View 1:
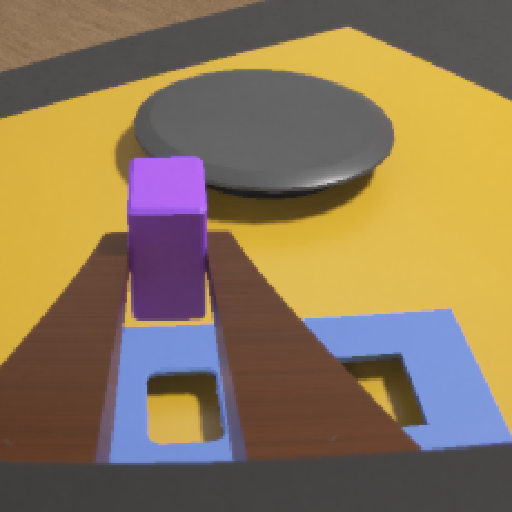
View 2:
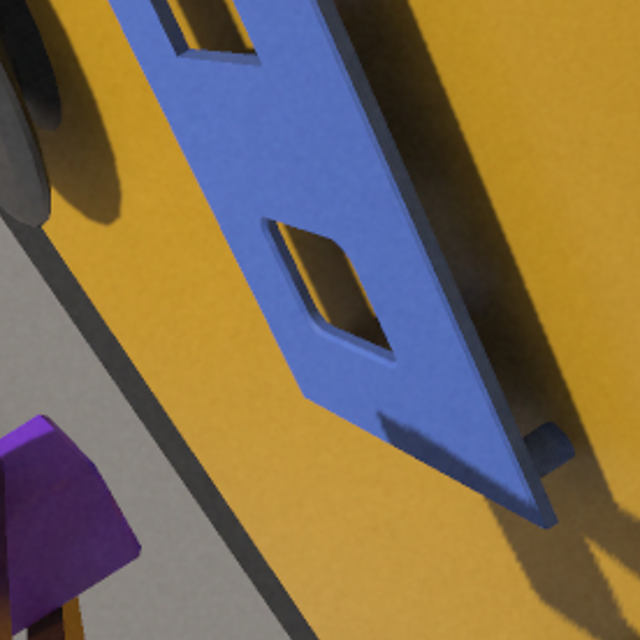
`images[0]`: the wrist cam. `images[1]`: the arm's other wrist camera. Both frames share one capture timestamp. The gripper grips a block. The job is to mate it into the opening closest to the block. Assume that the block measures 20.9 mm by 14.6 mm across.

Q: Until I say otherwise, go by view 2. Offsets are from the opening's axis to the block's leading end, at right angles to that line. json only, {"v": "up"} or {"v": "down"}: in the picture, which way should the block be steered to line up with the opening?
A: {"v": "up"}
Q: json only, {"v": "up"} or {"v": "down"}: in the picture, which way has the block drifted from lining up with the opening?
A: {"v": "down"}
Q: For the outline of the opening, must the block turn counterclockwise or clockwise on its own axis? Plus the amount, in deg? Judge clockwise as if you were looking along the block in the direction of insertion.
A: 2 deg counterclockwise
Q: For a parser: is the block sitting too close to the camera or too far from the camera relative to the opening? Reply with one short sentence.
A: It is too close to the camera.
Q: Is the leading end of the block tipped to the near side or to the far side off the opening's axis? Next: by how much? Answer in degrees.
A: 1 deg to the near side
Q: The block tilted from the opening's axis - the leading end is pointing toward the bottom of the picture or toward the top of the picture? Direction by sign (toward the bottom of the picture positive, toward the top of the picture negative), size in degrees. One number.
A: 0
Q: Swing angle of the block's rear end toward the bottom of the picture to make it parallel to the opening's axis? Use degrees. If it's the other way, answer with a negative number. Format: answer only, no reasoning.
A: 0
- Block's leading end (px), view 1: [168, 290]
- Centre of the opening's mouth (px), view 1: [183, 403]
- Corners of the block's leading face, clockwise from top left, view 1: [138, 264], [197, 263], [201, 319], [136, 320]
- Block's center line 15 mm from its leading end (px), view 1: [167, 230]
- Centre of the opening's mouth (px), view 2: [325, 291]
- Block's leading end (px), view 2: [93, 479]
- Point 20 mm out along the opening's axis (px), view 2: [190, 377]
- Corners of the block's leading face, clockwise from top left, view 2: [46, 414], [95, 464], [142, 548], [91, 493]
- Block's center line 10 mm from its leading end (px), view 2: [24, 523]
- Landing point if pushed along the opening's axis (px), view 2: [346, 317]
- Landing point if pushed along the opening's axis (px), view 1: [170, 412]
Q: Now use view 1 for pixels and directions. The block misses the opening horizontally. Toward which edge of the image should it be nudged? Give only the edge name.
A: right
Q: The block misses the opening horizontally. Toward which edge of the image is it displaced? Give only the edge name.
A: left
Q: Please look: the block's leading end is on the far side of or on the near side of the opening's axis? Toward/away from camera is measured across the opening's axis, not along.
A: Near side
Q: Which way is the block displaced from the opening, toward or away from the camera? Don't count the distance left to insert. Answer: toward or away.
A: toward
